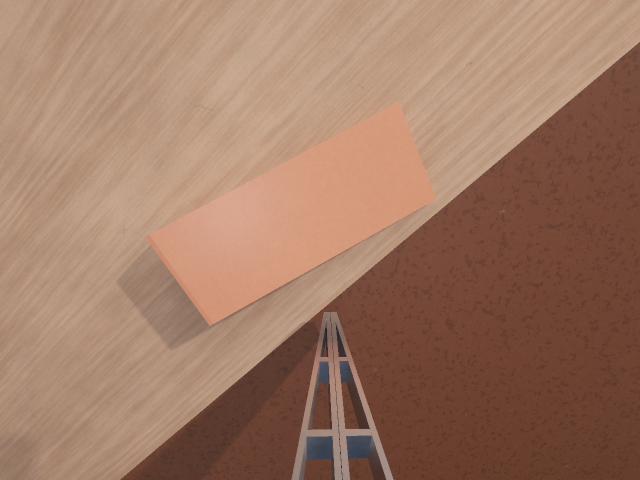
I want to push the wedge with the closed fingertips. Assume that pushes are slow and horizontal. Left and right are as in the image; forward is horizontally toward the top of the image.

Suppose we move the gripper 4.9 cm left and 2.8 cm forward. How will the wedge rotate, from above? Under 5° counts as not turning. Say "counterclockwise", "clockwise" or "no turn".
clockwise
